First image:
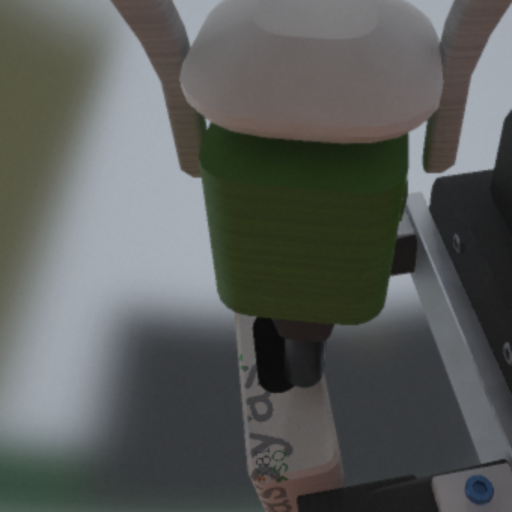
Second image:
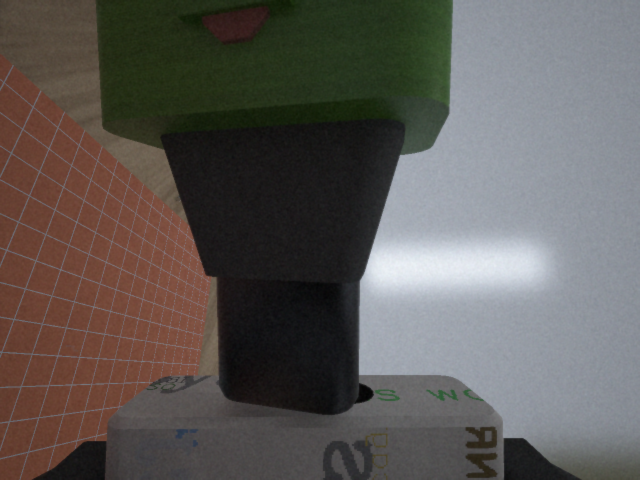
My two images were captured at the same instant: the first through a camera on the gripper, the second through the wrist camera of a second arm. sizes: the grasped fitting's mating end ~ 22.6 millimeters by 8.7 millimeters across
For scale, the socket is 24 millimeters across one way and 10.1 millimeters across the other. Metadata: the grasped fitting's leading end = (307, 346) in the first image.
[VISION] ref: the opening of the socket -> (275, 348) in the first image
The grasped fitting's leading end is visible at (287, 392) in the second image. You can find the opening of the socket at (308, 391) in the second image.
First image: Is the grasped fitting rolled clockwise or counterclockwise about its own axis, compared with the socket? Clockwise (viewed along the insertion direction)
clockwise

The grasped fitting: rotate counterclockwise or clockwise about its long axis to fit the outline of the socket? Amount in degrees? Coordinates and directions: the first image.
counterclockwise, 15°

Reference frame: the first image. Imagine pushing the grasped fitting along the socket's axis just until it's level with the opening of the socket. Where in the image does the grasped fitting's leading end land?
(308, 354)

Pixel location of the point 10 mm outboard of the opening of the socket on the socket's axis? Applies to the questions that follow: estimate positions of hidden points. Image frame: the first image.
(268, 324)

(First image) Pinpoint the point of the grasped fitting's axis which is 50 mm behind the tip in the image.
(312, 182)

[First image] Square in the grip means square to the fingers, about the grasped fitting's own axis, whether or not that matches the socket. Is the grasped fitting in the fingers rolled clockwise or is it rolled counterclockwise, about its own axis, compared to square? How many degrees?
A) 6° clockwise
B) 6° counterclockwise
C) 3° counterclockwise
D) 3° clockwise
A

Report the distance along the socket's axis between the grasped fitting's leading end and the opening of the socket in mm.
3 mm

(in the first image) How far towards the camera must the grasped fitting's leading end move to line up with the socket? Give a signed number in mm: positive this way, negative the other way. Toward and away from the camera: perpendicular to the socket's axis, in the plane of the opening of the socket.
-4

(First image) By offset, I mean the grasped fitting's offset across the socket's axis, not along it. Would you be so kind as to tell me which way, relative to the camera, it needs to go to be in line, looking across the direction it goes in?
Away from the camera

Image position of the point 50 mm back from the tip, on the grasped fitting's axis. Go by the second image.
(284, 64)

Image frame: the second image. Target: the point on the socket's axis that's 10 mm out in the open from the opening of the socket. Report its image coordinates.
(308, 336)

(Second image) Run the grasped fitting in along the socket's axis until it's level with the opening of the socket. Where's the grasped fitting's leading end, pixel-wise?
(287, 411)

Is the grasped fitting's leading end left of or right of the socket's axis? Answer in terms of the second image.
left

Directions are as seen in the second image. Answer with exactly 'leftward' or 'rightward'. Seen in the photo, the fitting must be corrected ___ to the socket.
rightward
